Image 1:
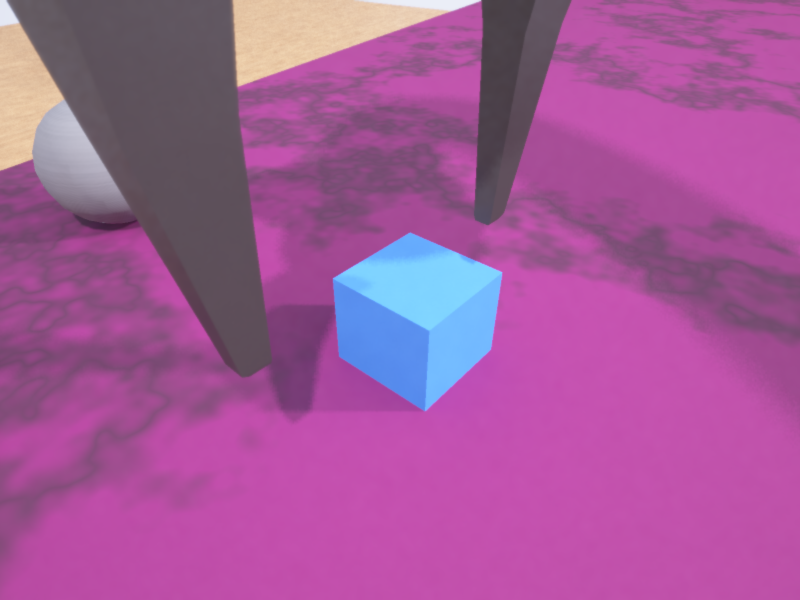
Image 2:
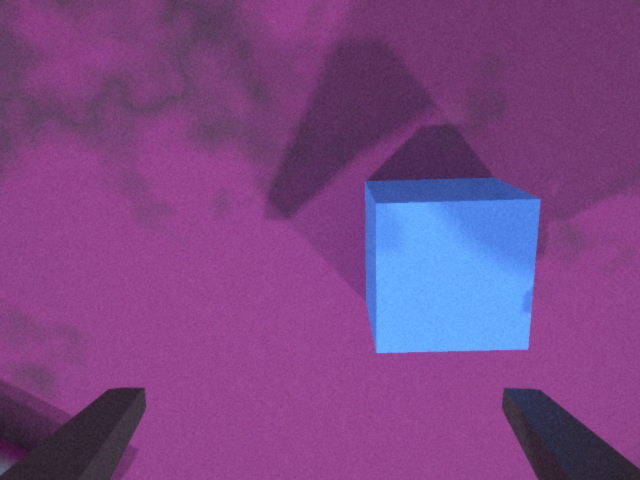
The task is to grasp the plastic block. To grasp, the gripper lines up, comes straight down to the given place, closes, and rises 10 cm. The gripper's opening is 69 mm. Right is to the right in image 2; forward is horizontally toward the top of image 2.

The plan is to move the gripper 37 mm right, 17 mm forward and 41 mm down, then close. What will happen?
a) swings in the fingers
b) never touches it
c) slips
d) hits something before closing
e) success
e

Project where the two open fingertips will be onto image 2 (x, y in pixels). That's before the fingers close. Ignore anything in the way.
[332, 253] and [598, 253]

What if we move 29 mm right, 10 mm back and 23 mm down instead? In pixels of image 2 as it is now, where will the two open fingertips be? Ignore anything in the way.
[302, 379] and [589, 379]
